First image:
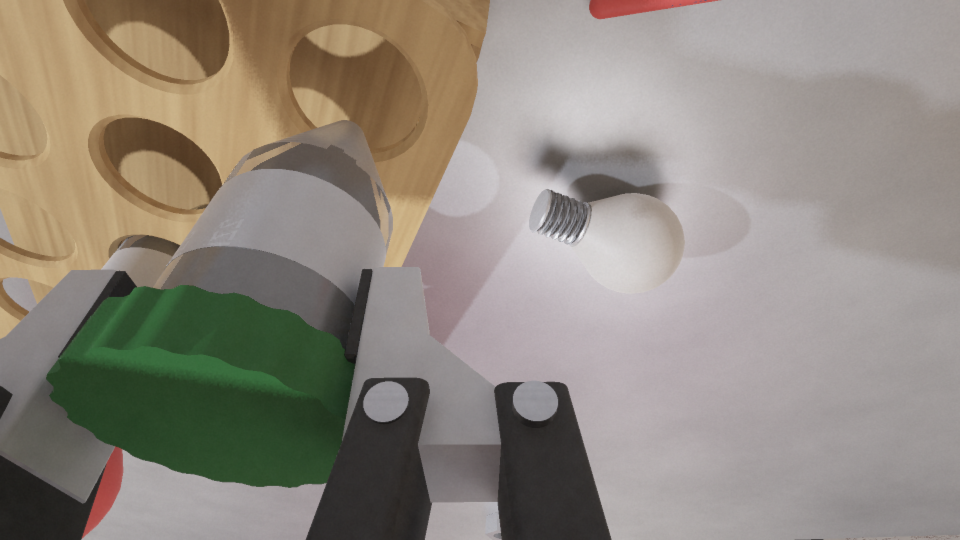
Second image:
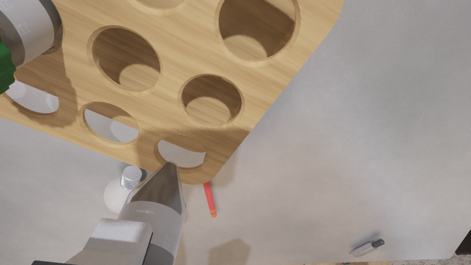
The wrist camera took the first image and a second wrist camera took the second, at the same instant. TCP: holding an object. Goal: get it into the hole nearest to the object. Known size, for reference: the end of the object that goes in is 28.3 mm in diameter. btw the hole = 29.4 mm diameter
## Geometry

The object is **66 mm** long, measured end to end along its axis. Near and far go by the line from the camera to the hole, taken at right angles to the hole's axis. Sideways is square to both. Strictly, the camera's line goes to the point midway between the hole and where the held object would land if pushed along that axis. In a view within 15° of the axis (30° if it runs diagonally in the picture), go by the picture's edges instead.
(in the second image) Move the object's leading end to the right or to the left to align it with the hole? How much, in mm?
3.9 mm right
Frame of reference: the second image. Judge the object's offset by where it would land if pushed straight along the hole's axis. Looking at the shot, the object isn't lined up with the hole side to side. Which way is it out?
Left
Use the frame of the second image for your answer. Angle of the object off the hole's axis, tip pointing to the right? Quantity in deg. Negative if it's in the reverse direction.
0
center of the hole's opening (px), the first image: (353,98)
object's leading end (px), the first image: (347,135)
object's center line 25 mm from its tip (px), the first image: (313,211)
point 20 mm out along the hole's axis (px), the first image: (328,150)
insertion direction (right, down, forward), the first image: [0.07, -0.73, 0.68]
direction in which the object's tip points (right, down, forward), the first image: [0.07, -0.73, 0.68]
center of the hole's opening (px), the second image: (181,155)
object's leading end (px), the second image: (170,165)
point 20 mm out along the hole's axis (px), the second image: (172,183)
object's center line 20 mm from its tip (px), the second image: (160,195)
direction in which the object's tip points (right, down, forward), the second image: [0.07, -0.66, 0.75]
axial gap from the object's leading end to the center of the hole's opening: 7.9 mm
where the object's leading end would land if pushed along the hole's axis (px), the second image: (174,154)
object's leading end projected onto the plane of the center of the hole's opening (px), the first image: (356,116)
